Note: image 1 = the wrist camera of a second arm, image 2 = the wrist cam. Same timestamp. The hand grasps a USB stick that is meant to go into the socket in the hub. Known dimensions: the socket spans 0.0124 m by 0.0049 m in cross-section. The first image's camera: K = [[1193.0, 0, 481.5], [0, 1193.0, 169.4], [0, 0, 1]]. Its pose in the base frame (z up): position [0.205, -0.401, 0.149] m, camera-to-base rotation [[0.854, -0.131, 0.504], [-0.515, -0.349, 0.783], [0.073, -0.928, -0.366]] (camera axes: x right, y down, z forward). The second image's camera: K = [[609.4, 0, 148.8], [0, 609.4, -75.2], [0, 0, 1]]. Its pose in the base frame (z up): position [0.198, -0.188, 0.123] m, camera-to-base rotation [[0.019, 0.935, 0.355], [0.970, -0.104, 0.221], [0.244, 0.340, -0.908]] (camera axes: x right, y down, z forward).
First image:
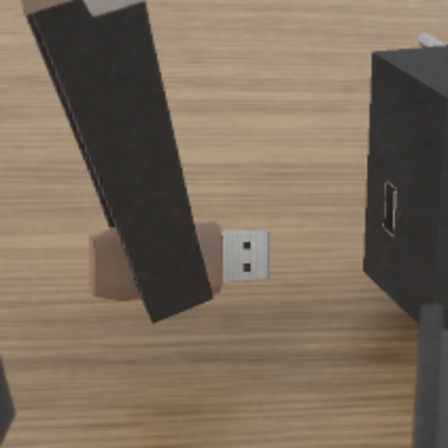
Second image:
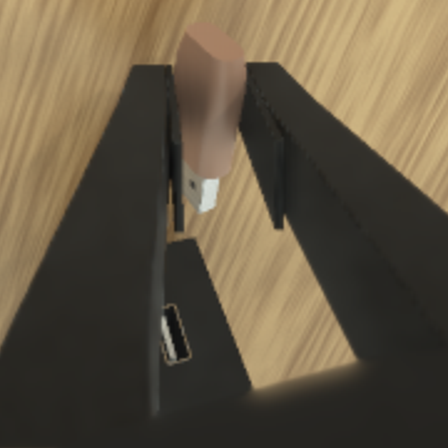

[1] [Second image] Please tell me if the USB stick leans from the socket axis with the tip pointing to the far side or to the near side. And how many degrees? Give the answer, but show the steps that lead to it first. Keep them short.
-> Tip at (191, 191)
30 mm back along its center line: (207, 85)
If it were straight, that would be at (192, 80)
The difference has a component of 3.6 px to the near side
At about 2.85 px/mm, that's 3.6 / 2.85 = 1.3 mm
Its rear end leans asin(1.3 / 30) = 2° that way, so its tip points to the far side
=> far side, 2 degrees
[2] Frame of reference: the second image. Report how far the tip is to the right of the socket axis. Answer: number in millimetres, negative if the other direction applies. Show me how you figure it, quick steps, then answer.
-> Tip at (191, 191), socket at (171, 333)
Gap along the axis ≈ 28.9 mm
Pushed straight in, it lands at (190, 283)
Its miss has a component of 19.8 px right
Scale that way ≈ 4.26 px/mm
Offset = 19.8 / 4.26 = 4.6 mm
=> 4.6
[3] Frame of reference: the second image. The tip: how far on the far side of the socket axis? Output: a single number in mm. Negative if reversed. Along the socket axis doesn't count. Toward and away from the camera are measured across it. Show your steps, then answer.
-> The second image: tip at (191, 191), socket at (171, 333)
The first image: tip at (267, 253), socket at (390, 208)
Let g be the gap along the axis, d the offset away from the second image's camera, and s the offset to the right in the second image
s ≈ 4.7 mm
In the second image it looks 26.9 mm out along the axis: 0.58 g + 0.82 d - 0.02 s = 26.9
In the first image it looks 31.2 mm out along the axis: 0.9 g + 0.3 d + 0.31 s = 31.2
Solving: g = 28.9 mm, d = 12.5 mm
=> 12.5
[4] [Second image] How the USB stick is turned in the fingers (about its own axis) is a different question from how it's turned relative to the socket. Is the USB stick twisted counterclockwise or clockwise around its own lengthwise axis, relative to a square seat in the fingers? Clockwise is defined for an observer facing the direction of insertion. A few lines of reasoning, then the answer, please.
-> Across its tip, its midline runs from (183, 195) to (199, 188)
Square in the fingers, that would run from (181, 191) to (201, 192)
So it's rolled about 31° counterclockwise
=> counterclockwise
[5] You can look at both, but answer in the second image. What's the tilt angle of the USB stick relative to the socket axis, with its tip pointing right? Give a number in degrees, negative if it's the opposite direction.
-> -6
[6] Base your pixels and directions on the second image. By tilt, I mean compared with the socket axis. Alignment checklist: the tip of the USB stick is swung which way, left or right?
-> left
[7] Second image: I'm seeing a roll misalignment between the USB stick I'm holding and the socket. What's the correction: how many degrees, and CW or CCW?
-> 17° CW
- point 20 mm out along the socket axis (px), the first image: (315, 221)
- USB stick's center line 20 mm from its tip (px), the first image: (184, 259)
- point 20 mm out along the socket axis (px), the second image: (170, 268)
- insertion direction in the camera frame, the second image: [0.02, 0.93, 0.36]
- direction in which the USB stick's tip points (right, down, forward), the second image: [-0.08, 0.91, 0.40]
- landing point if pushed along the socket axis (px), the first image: (373, 235)
